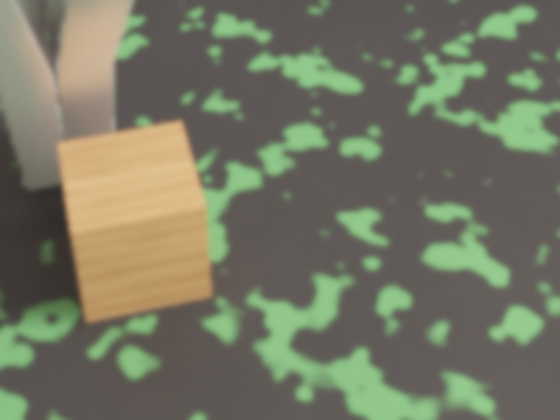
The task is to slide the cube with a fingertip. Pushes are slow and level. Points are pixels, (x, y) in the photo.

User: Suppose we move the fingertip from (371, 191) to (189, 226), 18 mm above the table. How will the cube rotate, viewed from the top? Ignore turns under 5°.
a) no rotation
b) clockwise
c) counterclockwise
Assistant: b
